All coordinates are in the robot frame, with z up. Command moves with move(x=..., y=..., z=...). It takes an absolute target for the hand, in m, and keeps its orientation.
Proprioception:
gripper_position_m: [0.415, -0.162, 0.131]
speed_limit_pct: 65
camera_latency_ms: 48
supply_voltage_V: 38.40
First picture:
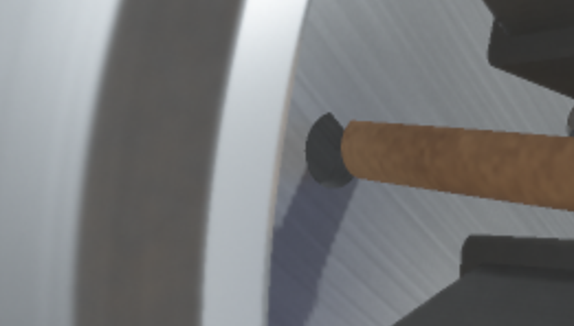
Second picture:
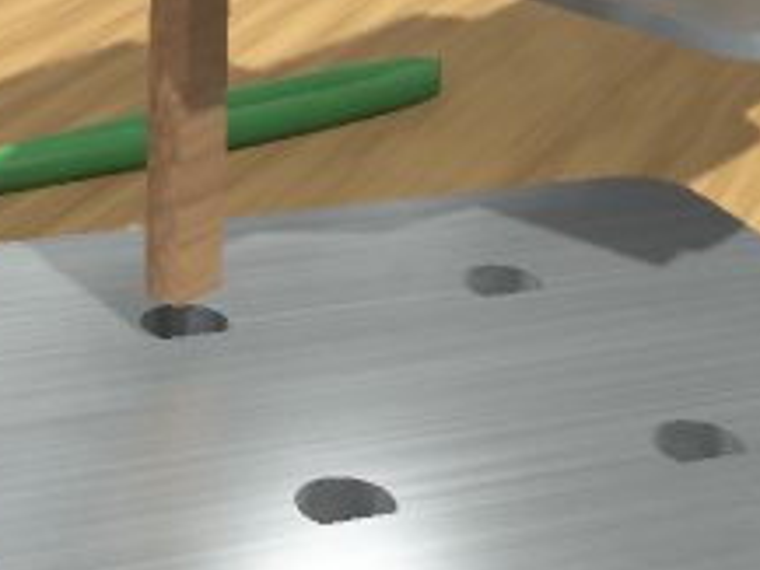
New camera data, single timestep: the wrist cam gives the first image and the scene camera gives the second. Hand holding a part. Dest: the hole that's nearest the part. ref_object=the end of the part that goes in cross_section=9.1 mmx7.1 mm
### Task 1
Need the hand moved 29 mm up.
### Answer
move(x=0.415, y=-0.162, z=0.160)

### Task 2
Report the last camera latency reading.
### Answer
48 ms

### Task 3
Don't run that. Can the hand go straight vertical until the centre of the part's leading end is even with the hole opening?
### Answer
move(x=0.415, y=-0.162, z=0.126)
